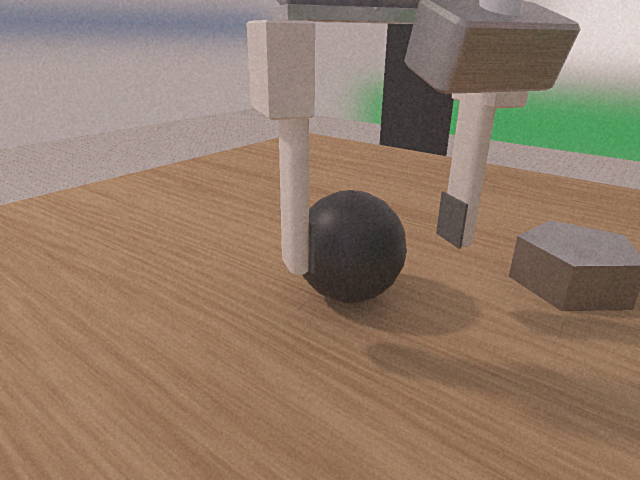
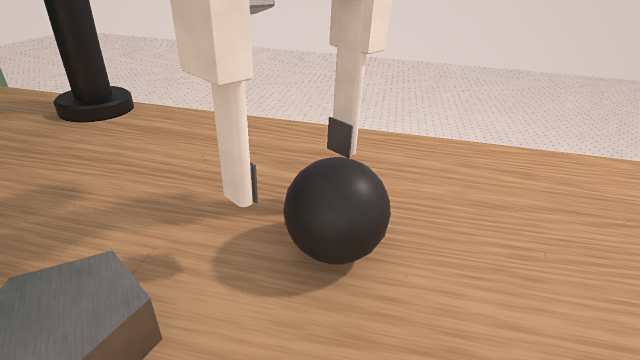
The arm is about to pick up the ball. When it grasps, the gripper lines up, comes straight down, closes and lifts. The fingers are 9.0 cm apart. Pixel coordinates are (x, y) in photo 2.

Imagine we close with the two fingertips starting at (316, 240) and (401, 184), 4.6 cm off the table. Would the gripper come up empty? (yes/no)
no
